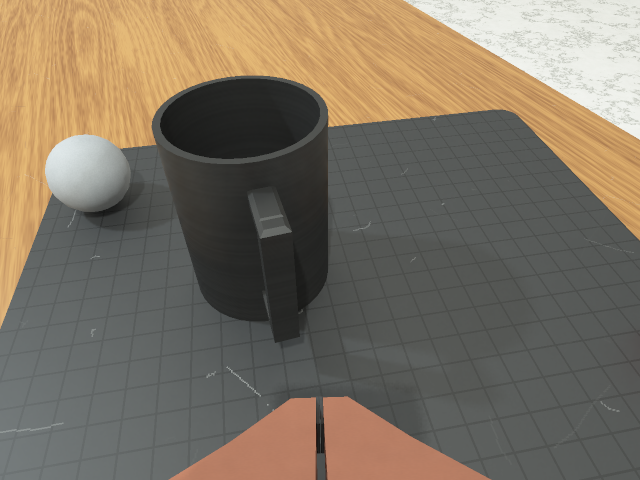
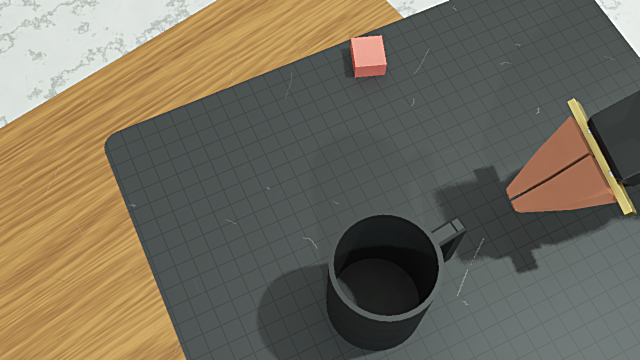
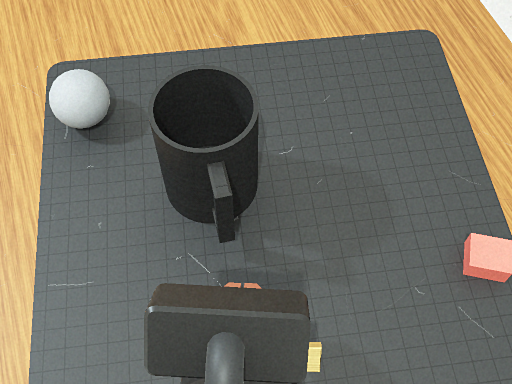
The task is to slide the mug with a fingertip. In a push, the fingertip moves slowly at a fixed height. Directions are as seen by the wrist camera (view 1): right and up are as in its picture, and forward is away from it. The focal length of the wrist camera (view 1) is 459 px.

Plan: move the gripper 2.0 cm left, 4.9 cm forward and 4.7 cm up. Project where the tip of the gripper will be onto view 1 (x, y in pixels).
[273, 259]

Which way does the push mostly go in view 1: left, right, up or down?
up

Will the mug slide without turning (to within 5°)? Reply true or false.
true
